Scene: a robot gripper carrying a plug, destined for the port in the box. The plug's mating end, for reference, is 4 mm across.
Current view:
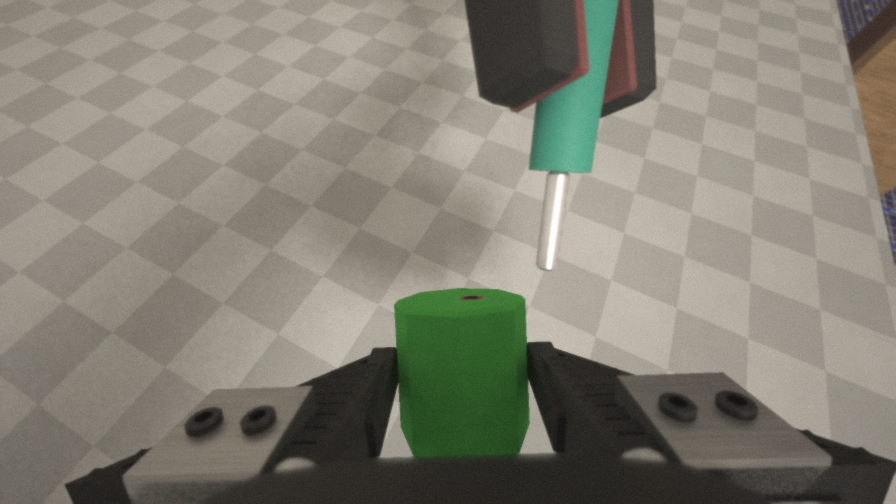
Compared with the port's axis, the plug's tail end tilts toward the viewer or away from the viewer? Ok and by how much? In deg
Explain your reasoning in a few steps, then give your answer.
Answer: If it were straight, the plug would be seen about 84° from end-on
It's seen about 75° from end-on
Its tail end leans 84 - 75 = 9° toward the viewer, so its tip points away from the viewer
Final answer: toward, 9°
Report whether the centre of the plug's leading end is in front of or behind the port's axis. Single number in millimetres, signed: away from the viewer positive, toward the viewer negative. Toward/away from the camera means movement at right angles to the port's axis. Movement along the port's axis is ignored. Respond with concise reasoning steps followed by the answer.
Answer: Tip at [545, 268], port at [471, 297]
Gap along the axis ≈ 8.8 mm
Pushed straight in, it lands at [547, 314]
Its miss has a component of 17.2 px toward the viewer
Scale that way ≈ 0.94 px/mm
Offset = 17.2 / 0.94 = 18.3 mm
Final answer: -18.3
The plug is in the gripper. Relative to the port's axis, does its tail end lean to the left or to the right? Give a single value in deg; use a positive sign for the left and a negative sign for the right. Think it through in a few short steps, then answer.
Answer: Tip at [545, 268]
30 mm back along its center line: [568, 98]
If it were straight, that would be at [540, 108]
The difference has a component of 23.4 px to the right
At about 5.89 px/mm, that's 23.4 / 5.89 = 4.0 mm
Its tail end leans asin(4.0 / 30) = 8° that way, so its tip points to the left
Final answer: -8
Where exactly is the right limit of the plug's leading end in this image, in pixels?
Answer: [553, 269]
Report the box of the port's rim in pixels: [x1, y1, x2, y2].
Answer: [462, 296, 479, 299]
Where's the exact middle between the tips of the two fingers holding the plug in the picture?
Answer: [571, 101]
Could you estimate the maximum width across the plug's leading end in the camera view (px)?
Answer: 15 px
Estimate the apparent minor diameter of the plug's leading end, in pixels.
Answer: 4 px
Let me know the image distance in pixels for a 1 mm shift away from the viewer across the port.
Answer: 0.8
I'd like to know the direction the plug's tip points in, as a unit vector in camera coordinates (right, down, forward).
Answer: [-0.06, 0.97, 0.24]
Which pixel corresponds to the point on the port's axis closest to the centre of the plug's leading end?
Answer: [469, 263]
